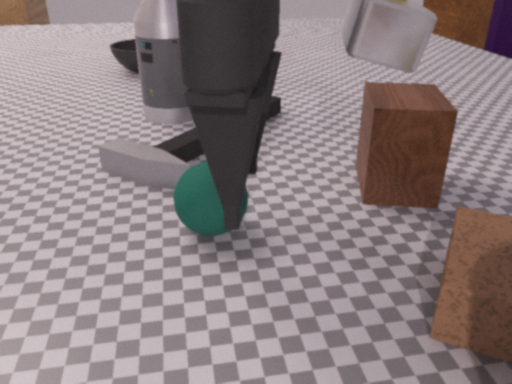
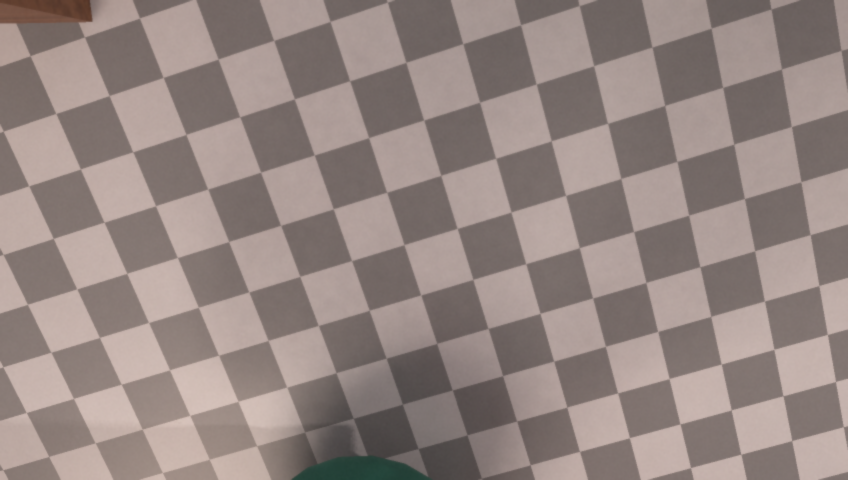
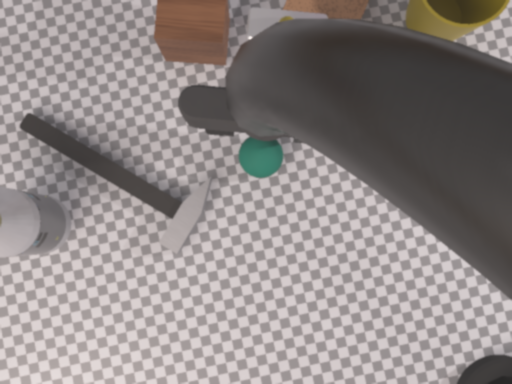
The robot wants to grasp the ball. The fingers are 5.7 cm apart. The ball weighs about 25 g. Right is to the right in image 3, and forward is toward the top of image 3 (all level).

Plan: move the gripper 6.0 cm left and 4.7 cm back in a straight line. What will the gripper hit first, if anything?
The ball
